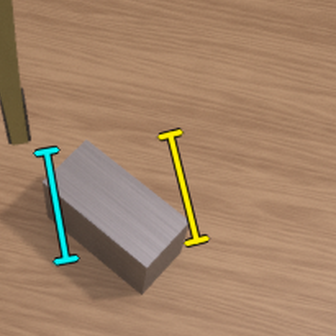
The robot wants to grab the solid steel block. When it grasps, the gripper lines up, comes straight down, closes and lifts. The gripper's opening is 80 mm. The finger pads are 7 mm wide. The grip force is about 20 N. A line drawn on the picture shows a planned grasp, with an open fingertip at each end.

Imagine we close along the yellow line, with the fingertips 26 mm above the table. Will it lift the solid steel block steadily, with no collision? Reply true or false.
false
